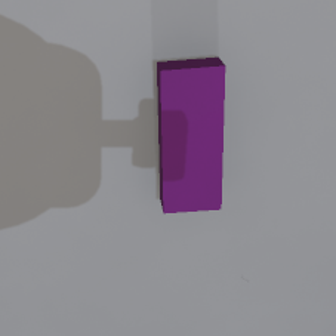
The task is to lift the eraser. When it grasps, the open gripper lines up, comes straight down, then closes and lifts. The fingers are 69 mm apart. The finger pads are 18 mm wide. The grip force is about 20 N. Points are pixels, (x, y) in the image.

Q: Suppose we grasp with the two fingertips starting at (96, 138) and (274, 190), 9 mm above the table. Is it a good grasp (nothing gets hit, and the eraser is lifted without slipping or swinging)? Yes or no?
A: Yes
